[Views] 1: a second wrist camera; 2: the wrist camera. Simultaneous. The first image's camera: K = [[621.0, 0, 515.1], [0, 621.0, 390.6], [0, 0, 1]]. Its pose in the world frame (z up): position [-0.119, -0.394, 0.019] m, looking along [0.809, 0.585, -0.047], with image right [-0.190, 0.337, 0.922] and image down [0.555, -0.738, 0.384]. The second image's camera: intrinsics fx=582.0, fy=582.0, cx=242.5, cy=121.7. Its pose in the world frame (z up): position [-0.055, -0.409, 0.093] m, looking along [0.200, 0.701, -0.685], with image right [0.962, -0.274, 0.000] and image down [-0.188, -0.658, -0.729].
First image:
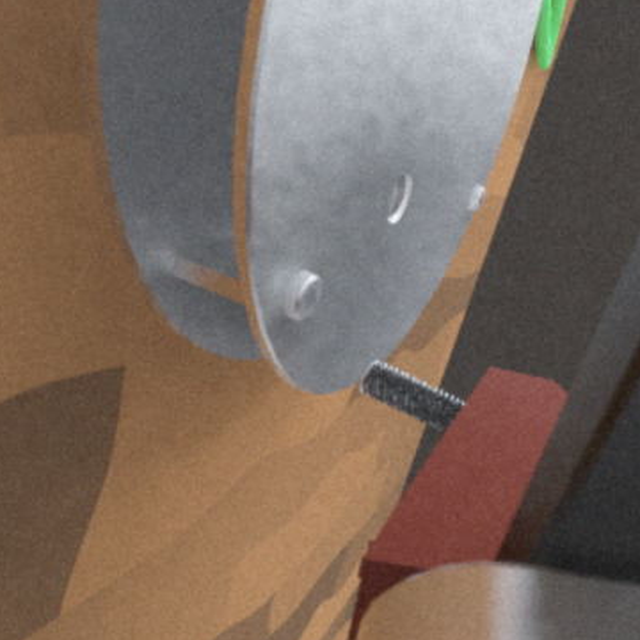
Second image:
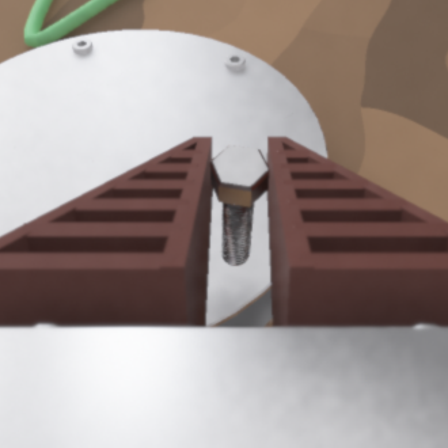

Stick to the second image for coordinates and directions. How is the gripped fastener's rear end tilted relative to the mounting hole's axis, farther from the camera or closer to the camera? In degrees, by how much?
Closer, 3°
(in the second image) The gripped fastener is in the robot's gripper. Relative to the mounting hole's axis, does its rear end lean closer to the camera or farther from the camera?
Closer
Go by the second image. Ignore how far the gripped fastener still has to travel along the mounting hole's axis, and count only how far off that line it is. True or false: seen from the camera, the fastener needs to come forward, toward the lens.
False
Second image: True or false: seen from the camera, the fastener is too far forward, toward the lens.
True
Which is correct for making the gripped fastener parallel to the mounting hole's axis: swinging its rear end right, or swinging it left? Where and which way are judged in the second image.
Left
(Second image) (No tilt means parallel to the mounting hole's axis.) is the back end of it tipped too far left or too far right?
right
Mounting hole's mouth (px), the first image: (399, 198)
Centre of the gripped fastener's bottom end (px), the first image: (369, 375)
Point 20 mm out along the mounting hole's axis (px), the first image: (509, 242)
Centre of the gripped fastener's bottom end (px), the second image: (235, 254)
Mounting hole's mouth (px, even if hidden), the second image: (164, 190)
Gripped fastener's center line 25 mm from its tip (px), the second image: (239, 176)
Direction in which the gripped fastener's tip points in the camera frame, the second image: [-0.04, 0.69, 0.72]
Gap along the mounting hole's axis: 9.1 mm
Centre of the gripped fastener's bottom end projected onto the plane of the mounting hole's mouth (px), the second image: (235, 278)
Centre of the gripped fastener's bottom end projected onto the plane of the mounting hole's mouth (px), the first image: (316, 353)
